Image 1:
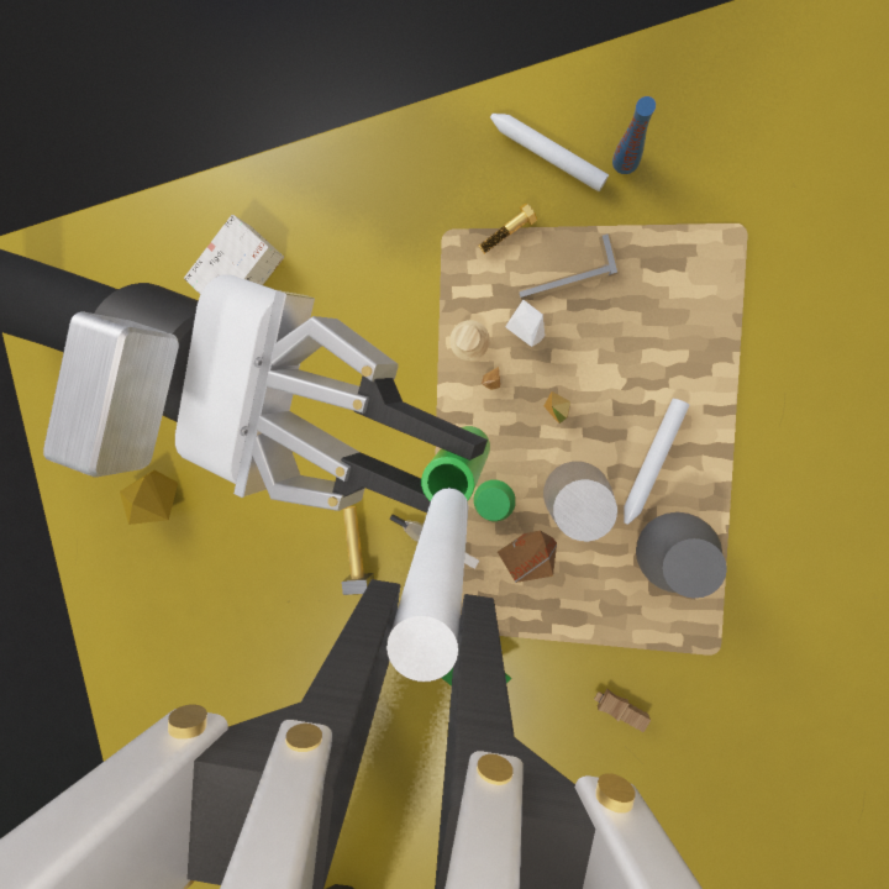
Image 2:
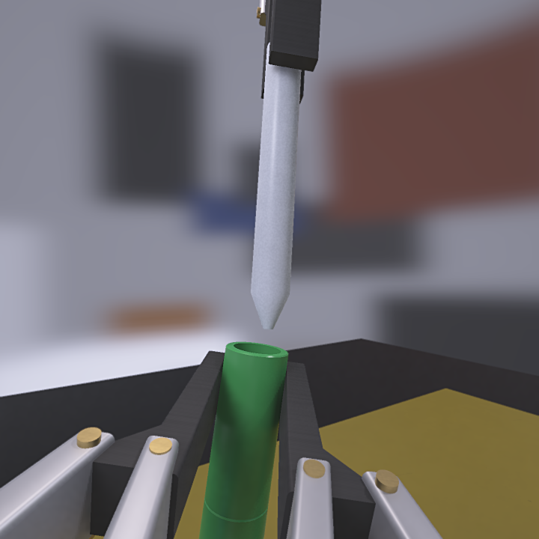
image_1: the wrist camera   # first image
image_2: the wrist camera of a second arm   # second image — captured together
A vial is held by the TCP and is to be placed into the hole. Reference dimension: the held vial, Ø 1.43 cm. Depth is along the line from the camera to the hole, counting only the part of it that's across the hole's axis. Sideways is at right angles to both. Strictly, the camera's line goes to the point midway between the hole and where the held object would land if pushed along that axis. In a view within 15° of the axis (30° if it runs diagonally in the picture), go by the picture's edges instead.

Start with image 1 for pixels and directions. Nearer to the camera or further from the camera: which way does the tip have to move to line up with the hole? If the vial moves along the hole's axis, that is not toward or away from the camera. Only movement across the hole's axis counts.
Nearer
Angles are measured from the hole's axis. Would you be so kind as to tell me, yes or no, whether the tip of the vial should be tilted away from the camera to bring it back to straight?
No
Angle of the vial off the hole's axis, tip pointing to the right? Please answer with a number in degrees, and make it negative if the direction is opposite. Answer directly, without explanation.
-4.5
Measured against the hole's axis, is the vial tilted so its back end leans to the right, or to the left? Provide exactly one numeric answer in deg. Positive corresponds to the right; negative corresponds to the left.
4.5
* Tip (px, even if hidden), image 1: [451, 497]
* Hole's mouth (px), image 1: [447, 483]
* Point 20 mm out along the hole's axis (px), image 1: [438, 499]
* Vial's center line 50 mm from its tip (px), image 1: [442, 541]
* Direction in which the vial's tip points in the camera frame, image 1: [0.06, -0.18, 0.98]
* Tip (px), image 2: [268, 329]
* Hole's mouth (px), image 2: [257, 348]
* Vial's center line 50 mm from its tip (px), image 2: [275, 195]
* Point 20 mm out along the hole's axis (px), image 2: [265, 291]
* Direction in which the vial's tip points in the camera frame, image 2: [-0.06, 0.99, -0.14]
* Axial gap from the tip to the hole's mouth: 6.7 mm
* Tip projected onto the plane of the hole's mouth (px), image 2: [265, 347]
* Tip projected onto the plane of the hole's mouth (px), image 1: [453, 492]
